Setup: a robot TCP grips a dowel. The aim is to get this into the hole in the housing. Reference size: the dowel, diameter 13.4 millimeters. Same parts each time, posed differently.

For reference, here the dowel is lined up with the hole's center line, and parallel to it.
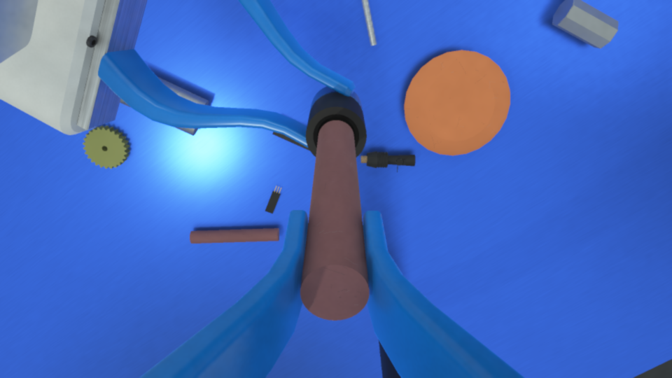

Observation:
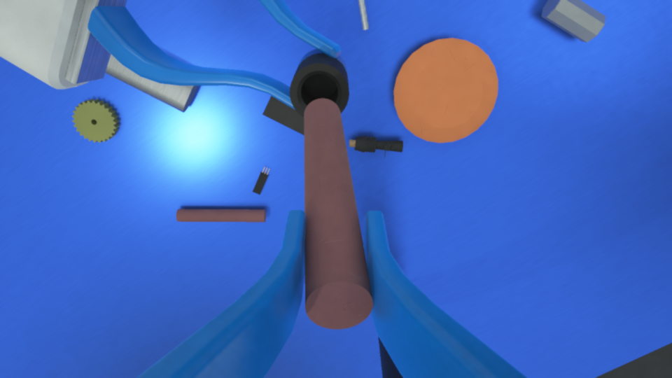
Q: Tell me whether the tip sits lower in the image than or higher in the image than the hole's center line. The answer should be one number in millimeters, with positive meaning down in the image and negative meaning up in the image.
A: 5.0
